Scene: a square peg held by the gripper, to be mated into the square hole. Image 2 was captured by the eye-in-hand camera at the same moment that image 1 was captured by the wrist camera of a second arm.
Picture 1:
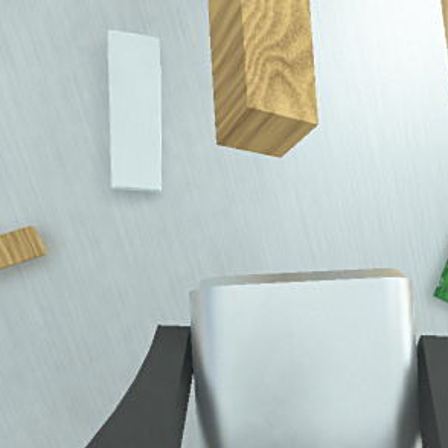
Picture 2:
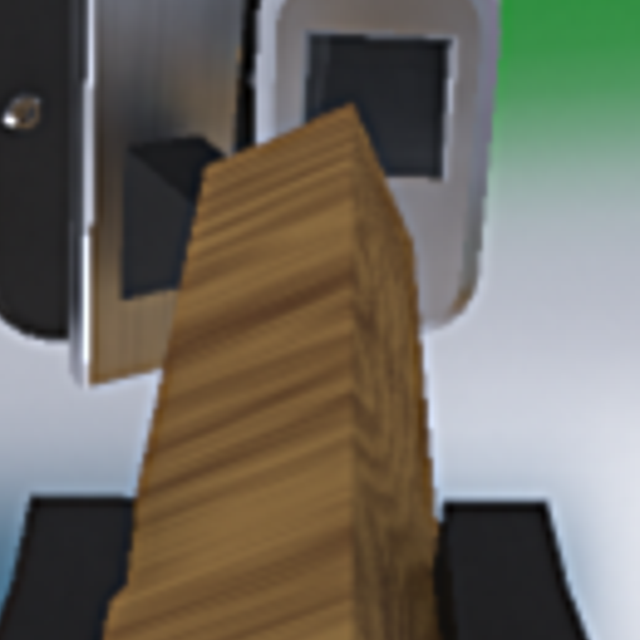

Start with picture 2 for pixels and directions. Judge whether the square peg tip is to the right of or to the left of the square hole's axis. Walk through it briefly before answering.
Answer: Tip at (311, 205), square hole at (375, 109)
Gap along the axis ≈ 27.9 mm
Pushed straight in, it lands at (330, 114)
Its miss has a component of 43.7 px to the left
Scale that way ≈ 9.36 px/mm
Offset = 43.7 / 9.36 = 4.7 mm
=> left
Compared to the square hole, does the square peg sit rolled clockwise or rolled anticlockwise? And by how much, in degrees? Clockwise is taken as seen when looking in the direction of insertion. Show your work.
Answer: Across its tip, its midline runs from (240, 235) to (383, 175)
Matched to the square hole, that would run from (232, 203) to (389, 208)
So it's rolled about 26° anticlockwise
=> 26 degrees anticlockwise
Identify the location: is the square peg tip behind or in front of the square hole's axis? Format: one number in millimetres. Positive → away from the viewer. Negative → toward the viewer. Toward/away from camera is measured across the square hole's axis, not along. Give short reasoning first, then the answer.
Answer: Picture 2: tip at (311, 205), square hole at (375, 109)
Picture 1: tip at (266, 134), square hole at (270, 283)
Let g be the gap along the axis, d the offset away from picture 2's camera, and s the offset to the right in picture 2
s ≈ -4.7 mm
In picture 2 it looks 9.4 mm out along the axis: 0.3 g + 0.95 d + 0.04 s = 9.4
In picture 1 it looks 28.3 mm out along the axis: 0.99 g + 0.01 d - 0.16 s = 28.3
Solving: g = 27.8 mm, d = 1.3 mm
=> +1.3
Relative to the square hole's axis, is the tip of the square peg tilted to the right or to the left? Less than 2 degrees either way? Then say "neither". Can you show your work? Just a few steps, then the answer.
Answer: Tip at (311, 205)
50 mm back along its center line: (295, 470)
If it were straight, that would be at (255, 466)
The difference has a component of 40.1 px to the right
At about 14.8 px/mm, that's 40.1 / 14.8 = 2.7 mm
Its tail end leans asin(2.7 / 50) = 3° that way, so its tip points to the left
=> left
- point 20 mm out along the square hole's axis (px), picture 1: (264, 184)
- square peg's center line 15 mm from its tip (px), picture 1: (261, 60)
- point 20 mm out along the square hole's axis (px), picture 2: (367, 171)
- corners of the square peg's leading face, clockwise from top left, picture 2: (206, 167), (352, 103), (413, 243), (272, 301)
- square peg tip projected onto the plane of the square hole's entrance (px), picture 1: (275, 279)
